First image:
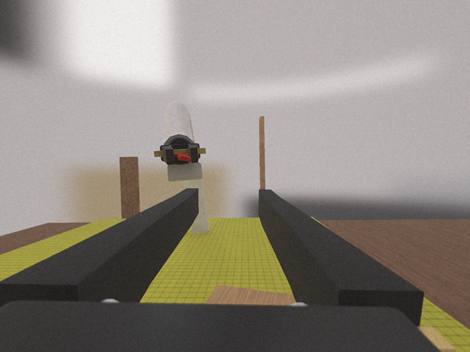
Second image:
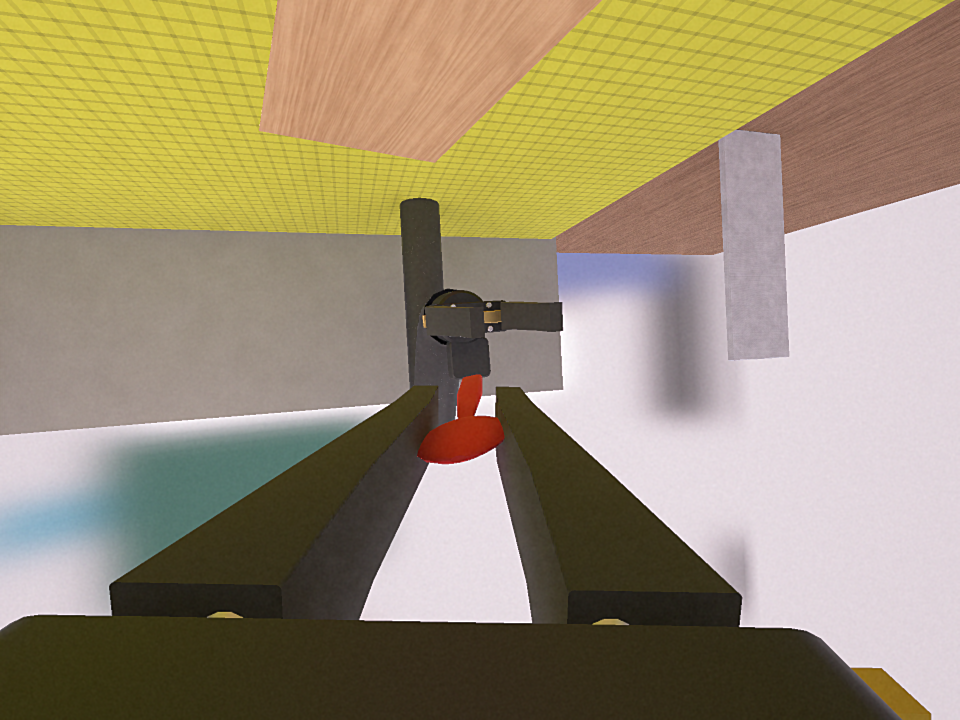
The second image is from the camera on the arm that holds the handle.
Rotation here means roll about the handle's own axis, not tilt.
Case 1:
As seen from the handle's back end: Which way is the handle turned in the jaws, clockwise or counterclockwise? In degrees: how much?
13° counterclockwise
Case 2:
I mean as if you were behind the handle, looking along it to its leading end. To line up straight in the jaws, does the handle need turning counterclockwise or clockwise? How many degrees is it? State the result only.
13° clockwise
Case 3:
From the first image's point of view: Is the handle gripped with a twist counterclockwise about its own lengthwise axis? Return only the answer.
No
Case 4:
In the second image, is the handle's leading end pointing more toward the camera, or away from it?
Away
